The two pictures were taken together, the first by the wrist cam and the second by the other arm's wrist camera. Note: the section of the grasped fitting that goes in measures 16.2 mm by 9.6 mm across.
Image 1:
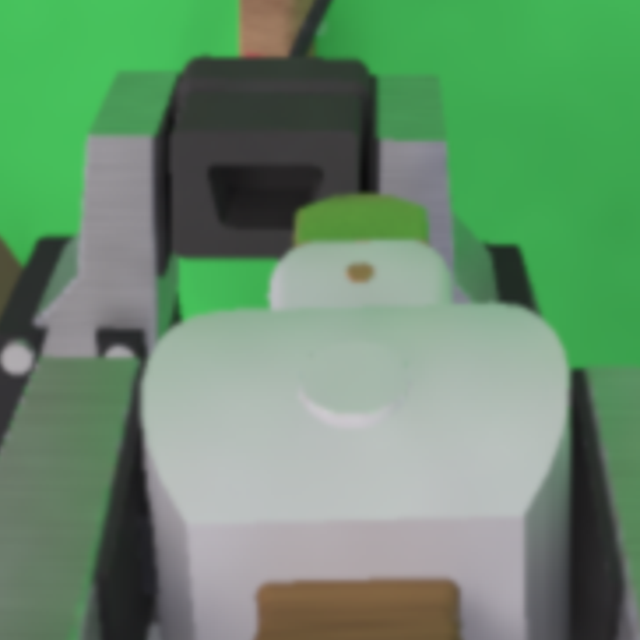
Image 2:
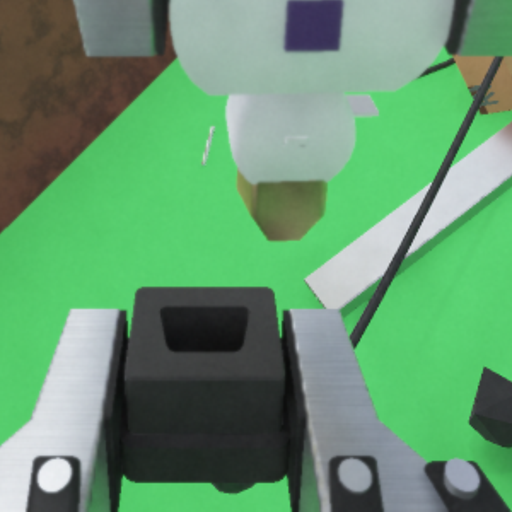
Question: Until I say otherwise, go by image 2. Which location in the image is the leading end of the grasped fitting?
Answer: [282, 231]
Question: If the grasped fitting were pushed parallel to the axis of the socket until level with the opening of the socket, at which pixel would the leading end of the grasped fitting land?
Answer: [279, 299]
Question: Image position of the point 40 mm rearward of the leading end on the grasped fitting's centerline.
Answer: [294, 28]
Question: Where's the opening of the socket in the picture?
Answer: [204, 328]
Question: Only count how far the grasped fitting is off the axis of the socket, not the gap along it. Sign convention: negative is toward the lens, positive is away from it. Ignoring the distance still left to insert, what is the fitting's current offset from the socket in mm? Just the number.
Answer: 7.7
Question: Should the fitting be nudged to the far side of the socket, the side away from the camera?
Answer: No
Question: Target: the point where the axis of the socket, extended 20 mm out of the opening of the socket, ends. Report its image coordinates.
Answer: [204, 237]
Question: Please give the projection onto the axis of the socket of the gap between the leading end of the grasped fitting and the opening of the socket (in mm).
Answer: 15.5 mm
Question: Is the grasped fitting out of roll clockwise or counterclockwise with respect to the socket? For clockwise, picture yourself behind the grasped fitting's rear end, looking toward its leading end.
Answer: Counterclockwise
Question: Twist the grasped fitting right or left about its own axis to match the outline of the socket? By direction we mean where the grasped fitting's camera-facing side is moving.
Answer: Left
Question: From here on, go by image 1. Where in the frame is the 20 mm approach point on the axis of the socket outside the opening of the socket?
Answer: [252, 276]
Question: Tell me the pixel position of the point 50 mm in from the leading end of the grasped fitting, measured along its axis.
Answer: [360, 503]
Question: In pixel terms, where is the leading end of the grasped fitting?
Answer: [363, 211]
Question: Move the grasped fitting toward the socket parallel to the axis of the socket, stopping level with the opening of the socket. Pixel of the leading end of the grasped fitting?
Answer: [364, 154]
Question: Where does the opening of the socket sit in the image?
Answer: [265, 197]
